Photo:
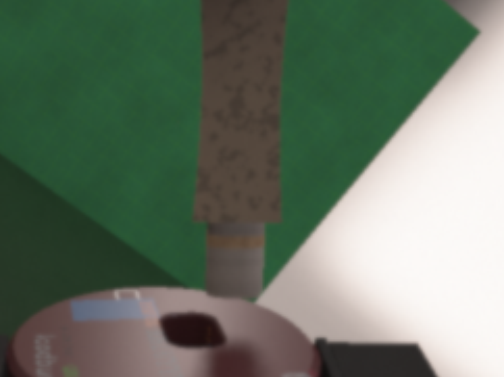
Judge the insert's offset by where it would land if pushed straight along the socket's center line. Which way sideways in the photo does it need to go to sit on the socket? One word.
left
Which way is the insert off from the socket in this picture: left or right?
right
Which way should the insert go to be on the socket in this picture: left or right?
left
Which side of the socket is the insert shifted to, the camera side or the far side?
The far side, 1.6 mm.
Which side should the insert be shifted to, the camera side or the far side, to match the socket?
The camera side, 1.6 mm.
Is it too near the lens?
No
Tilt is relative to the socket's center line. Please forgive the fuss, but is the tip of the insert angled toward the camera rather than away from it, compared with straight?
Yes
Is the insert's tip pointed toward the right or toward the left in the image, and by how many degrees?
Toward the right, 2°
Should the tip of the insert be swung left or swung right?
It should be swung left.
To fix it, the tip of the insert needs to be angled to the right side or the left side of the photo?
It needs to be angled to the left side.
